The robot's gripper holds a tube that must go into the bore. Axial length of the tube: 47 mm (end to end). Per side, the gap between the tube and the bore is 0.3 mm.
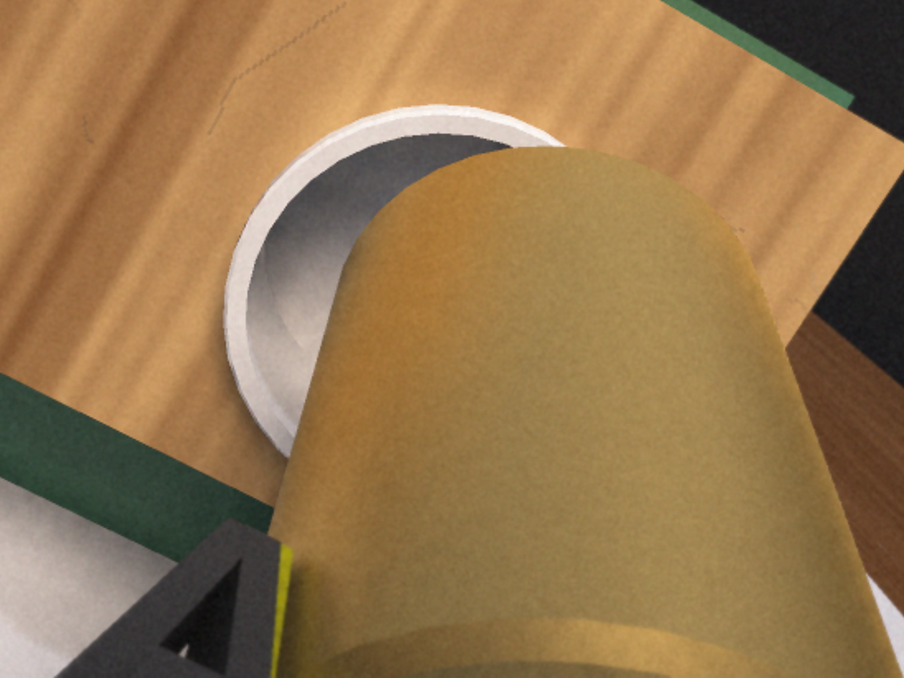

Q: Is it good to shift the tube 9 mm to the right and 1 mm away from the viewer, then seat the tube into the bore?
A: No. That move goes the wrong way. Tilt the tube's tail end 11° to the right and 10° toward the viewer, pivoting on its leading end. Shift the tube 9 mm to the left and 1 mm away from the viewer. Then guide it straight in.
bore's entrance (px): [438, 320]
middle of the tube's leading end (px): [545, 338]
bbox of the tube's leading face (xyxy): [334, 146, 767, 502]
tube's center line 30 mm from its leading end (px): [554, 627]
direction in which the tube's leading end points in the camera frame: [0.11, -0.39, 0.91]
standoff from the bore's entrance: 13 mm
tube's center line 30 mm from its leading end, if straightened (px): [626, 541]
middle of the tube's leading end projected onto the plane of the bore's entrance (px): [524, 285]
